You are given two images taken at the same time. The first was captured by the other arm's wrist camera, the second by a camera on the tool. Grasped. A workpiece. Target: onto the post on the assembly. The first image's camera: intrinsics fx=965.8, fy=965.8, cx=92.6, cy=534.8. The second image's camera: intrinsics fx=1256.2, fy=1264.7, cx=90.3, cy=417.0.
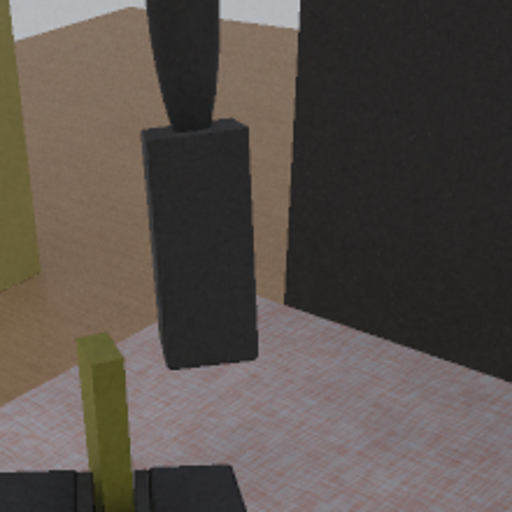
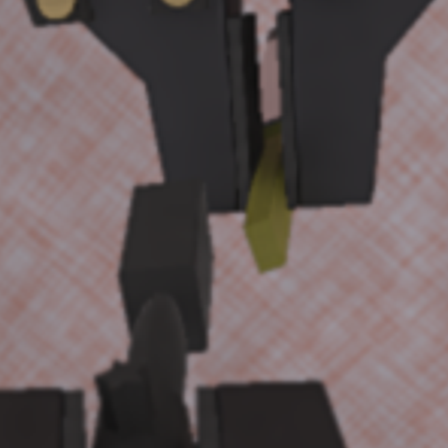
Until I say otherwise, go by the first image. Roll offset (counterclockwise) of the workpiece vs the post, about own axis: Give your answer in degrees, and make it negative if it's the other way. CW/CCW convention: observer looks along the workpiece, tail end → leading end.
-14
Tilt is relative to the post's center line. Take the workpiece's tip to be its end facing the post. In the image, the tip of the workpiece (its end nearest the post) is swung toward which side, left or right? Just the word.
right
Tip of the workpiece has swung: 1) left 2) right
2
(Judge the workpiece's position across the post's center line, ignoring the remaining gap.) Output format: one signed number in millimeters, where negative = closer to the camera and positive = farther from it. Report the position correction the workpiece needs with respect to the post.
3.8
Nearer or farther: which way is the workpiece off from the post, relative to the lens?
Nearer
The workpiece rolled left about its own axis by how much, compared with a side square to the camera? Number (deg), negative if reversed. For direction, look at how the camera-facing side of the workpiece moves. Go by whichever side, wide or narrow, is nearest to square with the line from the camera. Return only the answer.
-5
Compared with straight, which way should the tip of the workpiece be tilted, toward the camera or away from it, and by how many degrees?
Away from the camera, 11°
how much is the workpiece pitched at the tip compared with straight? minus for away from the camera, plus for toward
+11°
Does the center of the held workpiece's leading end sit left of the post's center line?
No
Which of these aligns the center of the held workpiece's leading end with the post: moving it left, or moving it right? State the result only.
Left
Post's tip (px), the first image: (99, 347)
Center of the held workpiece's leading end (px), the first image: (206, 348)
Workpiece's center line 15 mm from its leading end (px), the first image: (194, 176)
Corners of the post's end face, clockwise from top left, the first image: (75, 337), (107, 331), (124, 358), (91, 364)
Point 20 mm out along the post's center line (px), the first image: (80, 130)
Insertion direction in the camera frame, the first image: [0.08, 0.79, 0.61]
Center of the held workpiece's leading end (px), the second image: (174, 222)
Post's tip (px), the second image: (264, 247)
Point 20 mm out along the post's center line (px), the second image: (252, 314)
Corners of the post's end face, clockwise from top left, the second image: (242, 227), (269, 218), (286, 266), (259, 274)
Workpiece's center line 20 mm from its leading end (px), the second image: (162, 320)
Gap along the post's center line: 1.2 mm
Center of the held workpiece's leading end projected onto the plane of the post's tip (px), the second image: (175, 219)
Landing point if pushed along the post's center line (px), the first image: (206, 360)
